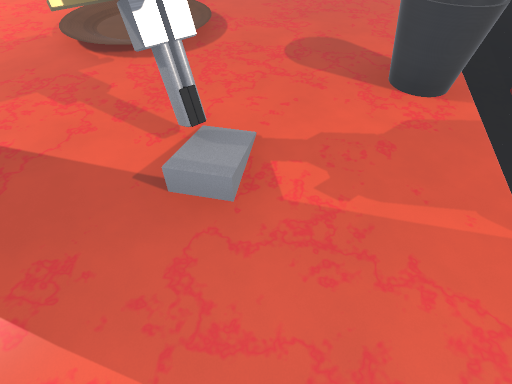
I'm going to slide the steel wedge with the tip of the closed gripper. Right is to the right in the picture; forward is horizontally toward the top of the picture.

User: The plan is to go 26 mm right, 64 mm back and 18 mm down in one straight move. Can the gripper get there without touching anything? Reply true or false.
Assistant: false
